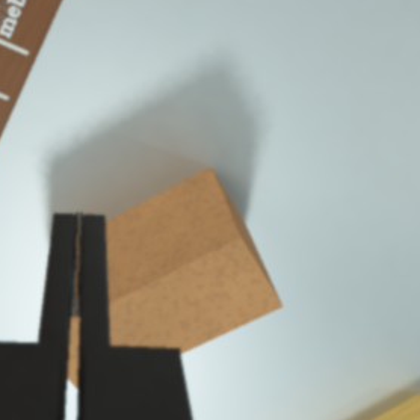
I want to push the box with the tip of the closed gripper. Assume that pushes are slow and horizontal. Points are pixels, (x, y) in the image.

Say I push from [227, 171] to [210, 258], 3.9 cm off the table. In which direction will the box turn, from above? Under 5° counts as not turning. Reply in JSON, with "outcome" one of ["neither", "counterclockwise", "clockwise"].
{"outcome": "clockwise"}
